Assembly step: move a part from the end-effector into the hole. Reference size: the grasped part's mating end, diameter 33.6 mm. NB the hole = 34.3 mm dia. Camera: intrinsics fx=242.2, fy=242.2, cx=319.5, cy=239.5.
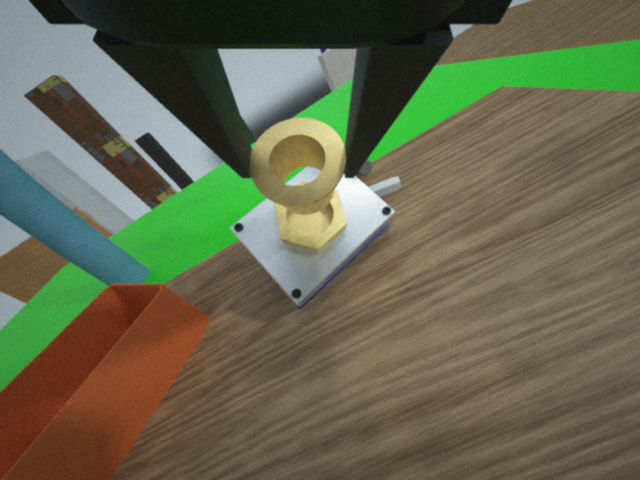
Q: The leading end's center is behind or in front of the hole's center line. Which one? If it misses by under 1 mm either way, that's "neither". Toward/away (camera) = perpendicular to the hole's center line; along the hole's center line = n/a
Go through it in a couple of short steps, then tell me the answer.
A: Leading end at [305, 187], hole at [309, 213]
Gap along the axis ≈ 36.5 mm
Pushed straight in, it lands at [309, 213]
Its miss has a component of 0.1 px toward the viewer
Scale that way ≈ 1.28 px/mm
Offset = 0.1 / 1.28 = 0.1 mm
=> neither
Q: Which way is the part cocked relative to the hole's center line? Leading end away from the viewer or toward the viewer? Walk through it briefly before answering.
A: If it were straight, the part would be seen about 31° from end-on
It's seen about 28° from end-on
Its back end leans 31 - 28 = 3° toward the viewer, so its leading end points away from the viewer
=> Away
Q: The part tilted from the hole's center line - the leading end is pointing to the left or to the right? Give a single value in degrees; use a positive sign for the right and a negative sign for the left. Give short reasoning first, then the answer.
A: Leading end at [305, 187]
20 mm back along its center line: [299, 168]
If it were straight, that would be at [302, 166]
The difference has a component of 3.0 px to the left
At about 2.02 px/mm, that's 3.0 / 2.02 = 1.5 mm
Its back end leans asin(1.5 / 20) = 4° that way, so its leading end points to the right
=> 4
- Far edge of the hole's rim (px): [306, 192]
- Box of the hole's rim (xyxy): [286, 192, 333, 235]
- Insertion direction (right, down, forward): [0.02, 0.31, 0.95]
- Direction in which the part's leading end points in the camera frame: [0.09, 0.25, 0.96]
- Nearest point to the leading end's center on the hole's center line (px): [305, 187]
